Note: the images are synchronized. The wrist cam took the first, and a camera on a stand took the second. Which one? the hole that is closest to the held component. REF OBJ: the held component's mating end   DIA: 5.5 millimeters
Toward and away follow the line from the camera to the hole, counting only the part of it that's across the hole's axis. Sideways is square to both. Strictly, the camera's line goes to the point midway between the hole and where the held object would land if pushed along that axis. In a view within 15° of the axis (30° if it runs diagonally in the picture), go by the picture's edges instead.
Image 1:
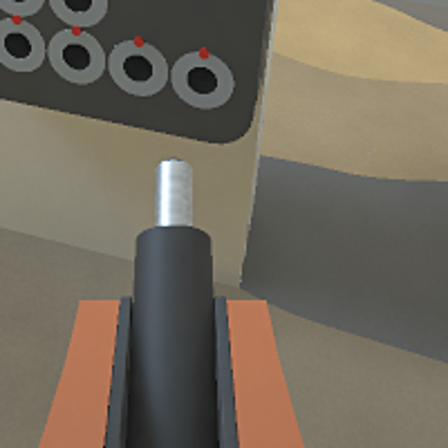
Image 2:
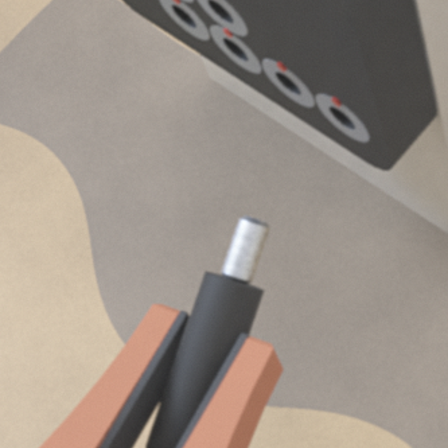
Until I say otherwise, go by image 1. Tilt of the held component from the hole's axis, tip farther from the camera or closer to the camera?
closer
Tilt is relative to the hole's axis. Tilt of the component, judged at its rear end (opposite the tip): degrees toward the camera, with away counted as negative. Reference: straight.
-20°
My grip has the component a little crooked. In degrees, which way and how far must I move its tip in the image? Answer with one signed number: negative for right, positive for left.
-19°
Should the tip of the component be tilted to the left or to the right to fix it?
The tip should be tilted to the right.
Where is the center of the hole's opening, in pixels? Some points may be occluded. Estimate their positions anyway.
[202, 80]
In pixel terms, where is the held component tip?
[174, 164]
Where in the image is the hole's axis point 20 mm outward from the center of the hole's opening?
[176, 149]
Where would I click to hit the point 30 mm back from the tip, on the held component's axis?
[172, 415]
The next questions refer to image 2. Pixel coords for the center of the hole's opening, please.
[342, 118]
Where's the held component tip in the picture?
[256, 218]
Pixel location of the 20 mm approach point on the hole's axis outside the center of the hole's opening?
[267, 202]
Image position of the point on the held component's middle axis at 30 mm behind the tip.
[197, 388]
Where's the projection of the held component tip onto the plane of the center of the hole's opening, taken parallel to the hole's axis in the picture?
[344, 119]
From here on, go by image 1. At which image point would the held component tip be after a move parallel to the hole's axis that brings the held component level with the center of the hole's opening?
[204, 80]
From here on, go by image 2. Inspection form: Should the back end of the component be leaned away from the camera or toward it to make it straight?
The back end should be leaned 15° toward the camera.
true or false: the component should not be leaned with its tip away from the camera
false
